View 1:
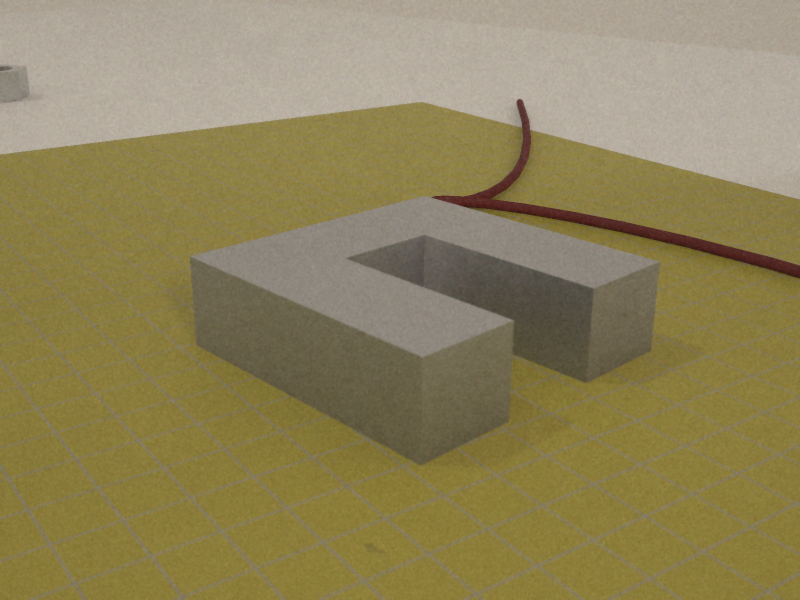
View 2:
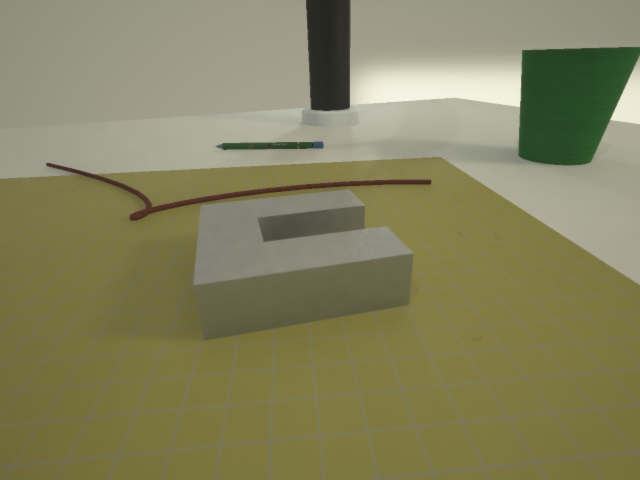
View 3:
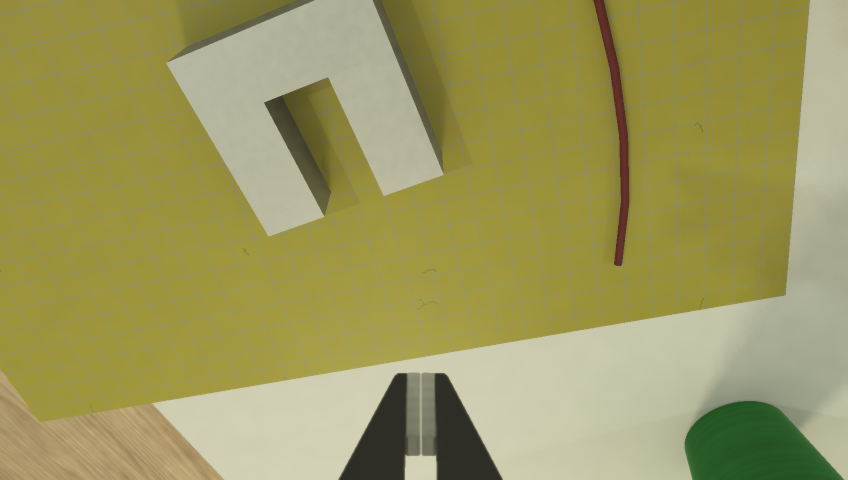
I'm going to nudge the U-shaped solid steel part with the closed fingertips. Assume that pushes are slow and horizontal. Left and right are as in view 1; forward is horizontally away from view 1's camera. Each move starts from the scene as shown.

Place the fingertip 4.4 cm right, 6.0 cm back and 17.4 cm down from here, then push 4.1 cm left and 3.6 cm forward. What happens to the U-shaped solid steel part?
It slides, and turns counterclockwise by about 10° (seen from above).

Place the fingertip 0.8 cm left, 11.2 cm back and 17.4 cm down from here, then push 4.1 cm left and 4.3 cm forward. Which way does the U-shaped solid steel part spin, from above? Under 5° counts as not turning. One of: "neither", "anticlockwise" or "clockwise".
clockwise

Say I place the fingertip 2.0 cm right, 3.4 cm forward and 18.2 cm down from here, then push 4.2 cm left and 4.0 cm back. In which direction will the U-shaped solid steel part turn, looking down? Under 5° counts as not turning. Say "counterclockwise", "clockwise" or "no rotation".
no rotation

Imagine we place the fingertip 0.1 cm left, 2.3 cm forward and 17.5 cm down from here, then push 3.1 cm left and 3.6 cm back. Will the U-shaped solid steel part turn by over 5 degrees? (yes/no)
no

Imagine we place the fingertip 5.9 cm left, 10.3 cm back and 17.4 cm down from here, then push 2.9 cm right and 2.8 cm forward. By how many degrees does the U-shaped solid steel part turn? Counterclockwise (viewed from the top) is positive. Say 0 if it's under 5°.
15

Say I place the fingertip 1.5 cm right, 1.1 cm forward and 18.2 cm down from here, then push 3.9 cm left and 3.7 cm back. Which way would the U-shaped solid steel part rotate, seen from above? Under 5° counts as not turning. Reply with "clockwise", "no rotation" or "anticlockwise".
clockwise

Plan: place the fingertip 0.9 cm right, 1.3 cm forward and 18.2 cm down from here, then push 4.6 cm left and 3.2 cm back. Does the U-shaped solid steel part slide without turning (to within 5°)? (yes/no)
yes

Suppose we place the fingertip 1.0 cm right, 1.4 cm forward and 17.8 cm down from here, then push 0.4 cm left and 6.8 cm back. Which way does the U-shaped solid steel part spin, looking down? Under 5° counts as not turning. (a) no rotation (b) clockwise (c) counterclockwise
b
